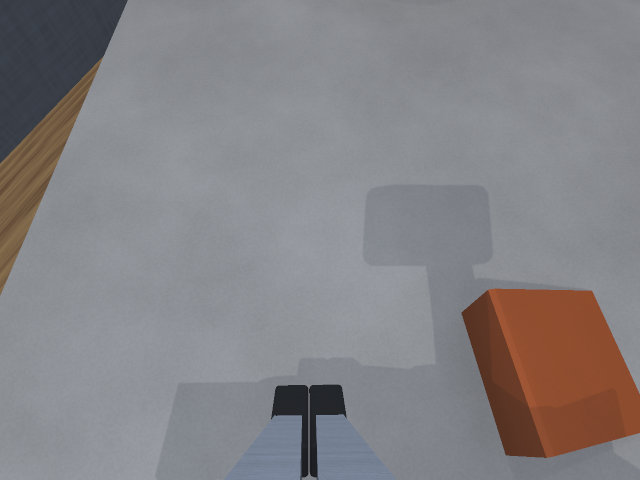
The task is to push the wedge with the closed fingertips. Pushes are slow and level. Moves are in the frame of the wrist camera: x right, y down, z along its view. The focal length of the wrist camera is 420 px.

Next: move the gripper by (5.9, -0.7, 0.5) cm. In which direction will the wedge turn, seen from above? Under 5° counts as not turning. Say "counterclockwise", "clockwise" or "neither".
neither

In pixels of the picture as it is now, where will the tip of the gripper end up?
(530, 365)

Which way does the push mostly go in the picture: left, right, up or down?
right

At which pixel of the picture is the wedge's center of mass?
(545, 366)

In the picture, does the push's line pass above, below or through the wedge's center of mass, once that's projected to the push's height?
Through it

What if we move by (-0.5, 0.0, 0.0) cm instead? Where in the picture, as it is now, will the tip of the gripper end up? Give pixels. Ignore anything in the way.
(290, 397)

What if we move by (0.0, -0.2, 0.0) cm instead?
(308, 390)
